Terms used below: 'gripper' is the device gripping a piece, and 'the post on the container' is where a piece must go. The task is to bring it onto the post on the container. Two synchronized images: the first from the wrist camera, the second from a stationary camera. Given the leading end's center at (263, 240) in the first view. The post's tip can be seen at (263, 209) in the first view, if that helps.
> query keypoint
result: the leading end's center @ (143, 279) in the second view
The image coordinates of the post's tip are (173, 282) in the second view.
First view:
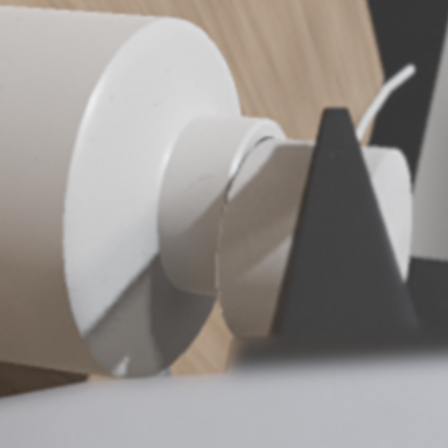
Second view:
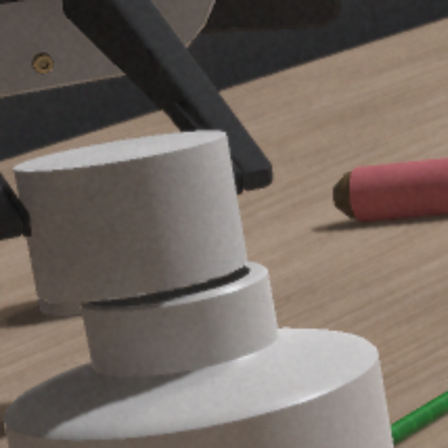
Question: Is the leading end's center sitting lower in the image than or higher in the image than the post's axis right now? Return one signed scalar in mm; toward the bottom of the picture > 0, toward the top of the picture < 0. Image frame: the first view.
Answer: 6.0

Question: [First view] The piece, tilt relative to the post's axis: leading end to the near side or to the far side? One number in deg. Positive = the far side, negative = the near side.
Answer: 2

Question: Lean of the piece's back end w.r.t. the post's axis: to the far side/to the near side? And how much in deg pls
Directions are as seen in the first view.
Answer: 2 deg to the near side

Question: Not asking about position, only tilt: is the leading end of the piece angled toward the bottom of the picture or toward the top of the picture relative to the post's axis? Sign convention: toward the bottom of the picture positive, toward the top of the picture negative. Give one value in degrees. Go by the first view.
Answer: 0
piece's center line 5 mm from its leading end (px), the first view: (287, 243)
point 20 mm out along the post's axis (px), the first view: (361, 220)
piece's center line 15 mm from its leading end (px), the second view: (129, 201)
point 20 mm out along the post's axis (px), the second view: (154, 179)
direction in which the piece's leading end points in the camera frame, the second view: [0.15, 0.97, 0.19]
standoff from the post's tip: 1.3 mm
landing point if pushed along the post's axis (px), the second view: (144, 285)
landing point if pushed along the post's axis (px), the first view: (257, 239)
